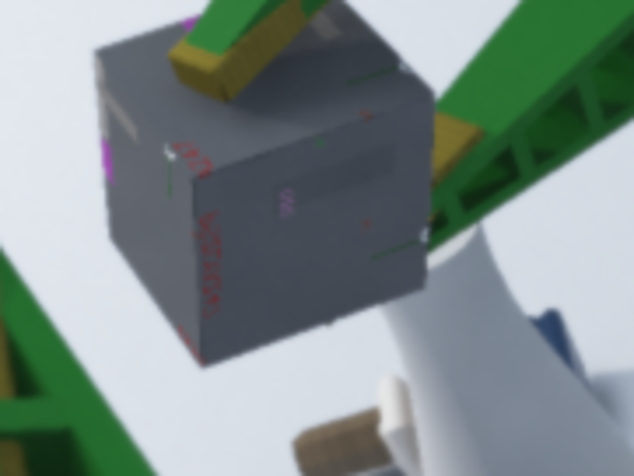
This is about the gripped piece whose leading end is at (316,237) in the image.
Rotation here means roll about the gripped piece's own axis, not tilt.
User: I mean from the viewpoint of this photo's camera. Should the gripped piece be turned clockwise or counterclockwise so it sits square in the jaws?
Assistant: counterclockwise
